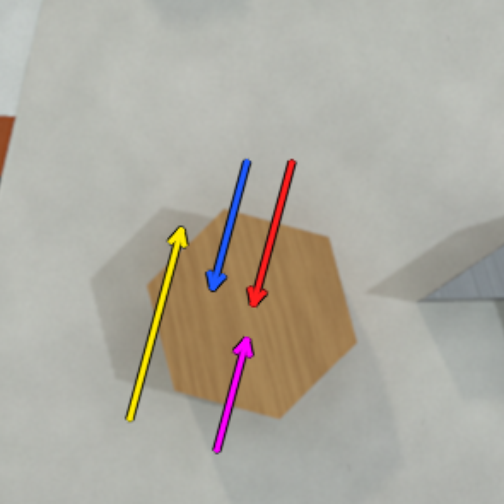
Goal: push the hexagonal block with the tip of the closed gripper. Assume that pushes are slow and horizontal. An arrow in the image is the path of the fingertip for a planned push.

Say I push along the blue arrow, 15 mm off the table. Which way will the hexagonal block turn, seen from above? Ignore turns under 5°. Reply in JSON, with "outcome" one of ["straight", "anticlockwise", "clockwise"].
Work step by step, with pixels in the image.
The push goes from (246, 162) to (212, 287).
In the image, it goes mostly down.
The center of mass is at (253, 315).
The push's line passes left of the center of mass.
Pushing down, left of the center of mass, turns it counterclockwise.
Answer: {"outcome": "anticlockwise"}
